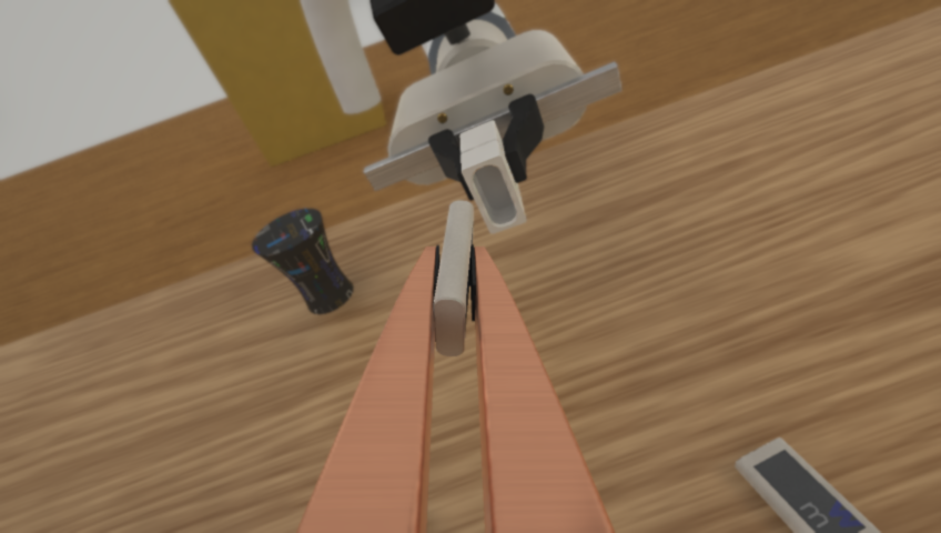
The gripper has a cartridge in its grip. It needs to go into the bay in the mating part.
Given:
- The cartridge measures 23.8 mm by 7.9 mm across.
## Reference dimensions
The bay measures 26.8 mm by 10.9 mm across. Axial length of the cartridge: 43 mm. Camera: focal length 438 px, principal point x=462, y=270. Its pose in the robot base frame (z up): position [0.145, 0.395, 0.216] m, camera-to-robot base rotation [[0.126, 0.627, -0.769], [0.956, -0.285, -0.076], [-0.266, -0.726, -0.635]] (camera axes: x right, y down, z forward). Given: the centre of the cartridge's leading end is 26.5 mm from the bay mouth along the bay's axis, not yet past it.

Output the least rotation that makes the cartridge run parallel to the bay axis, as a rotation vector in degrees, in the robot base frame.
[0, -1, 6]
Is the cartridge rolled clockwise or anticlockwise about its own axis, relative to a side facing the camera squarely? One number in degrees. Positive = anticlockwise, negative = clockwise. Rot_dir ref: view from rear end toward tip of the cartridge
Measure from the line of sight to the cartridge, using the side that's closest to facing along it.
5
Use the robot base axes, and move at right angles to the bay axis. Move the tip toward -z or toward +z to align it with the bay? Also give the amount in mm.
-z, 7 mm
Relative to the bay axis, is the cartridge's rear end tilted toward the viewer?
No
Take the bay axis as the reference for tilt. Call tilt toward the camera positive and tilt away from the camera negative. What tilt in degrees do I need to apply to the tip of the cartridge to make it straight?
-2°
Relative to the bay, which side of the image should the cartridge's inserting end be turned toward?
Left
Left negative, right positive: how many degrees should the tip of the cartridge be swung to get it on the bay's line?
-6°
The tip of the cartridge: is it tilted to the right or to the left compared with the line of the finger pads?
Right
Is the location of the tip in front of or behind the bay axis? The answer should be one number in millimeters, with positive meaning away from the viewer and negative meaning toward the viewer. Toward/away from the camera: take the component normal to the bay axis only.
-5
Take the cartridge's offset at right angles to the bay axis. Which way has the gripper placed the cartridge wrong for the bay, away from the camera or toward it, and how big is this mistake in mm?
Toward the camera, 5 mm.
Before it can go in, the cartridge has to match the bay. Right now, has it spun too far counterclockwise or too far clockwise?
clockwise
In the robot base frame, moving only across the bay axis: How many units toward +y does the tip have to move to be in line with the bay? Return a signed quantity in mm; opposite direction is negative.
12
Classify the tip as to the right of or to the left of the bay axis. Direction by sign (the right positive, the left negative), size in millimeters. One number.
-13
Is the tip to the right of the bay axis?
No
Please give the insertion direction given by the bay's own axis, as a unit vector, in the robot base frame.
[-0.99, 0.11, -0.01]
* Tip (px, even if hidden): x=461, y=230
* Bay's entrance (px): x=495, y=197
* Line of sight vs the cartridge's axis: 38 degrees
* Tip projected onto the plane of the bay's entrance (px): x=460, y=189
